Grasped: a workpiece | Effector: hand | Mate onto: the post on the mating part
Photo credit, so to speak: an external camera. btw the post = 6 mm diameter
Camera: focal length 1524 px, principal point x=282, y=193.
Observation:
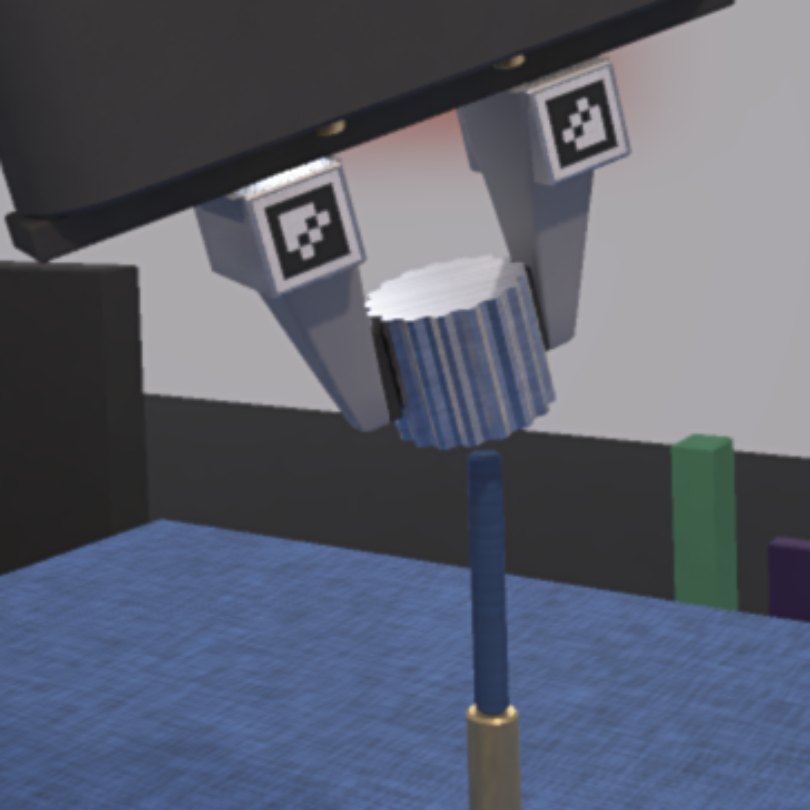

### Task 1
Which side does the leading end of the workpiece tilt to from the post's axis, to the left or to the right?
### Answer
Right
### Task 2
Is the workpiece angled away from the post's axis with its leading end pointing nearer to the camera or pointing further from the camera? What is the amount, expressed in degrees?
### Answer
13 degrees further
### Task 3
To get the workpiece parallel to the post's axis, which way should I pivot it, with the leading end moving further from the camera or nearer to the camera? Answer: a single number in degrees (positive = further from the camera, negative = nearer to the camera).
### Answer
-13
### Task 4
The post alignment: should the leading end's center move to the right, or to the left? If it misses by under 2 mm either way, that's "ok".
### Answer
ok
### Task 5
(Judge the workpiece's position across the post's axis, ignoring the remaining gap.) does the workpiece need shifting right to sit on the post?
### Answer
yes
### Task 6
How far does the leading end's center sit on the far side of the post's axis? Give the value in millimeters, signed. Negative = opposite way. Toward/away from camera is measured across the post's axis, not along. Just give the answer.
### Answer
+1.5
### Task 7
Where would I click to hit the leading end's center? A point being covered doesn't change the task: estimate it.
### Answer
x=475, y=410
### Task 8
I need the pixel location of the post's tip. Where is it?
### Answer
x=484, y=452
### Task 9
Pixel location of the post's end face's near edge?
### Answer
x=484, y=455
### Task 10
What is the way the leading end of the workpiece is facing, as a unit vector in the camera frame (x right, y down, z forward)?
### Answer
[0.26, 0.94, 0.24]
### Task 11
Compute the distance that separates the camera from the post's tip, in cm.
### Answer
27.1 cm
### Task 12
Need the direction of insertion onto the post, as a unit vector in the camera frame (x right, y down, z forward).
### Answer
[0.04, 1.00, 0.05]
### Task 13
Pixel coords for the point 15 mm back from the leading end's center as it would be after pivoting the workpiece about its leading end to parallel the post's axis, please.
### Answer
x=472, y=325
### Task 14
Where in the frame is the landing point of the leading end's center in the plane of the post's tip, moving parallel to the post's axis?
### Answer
x=476, y=451
